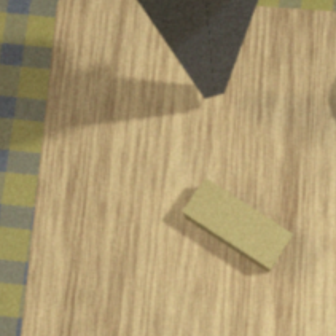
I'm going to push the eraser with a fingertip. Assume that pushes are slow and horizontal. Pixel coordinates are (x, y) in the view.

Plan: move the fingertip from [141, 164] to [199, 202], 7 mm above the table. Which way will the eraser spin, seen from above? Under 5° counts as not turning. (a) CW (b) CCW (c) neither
c
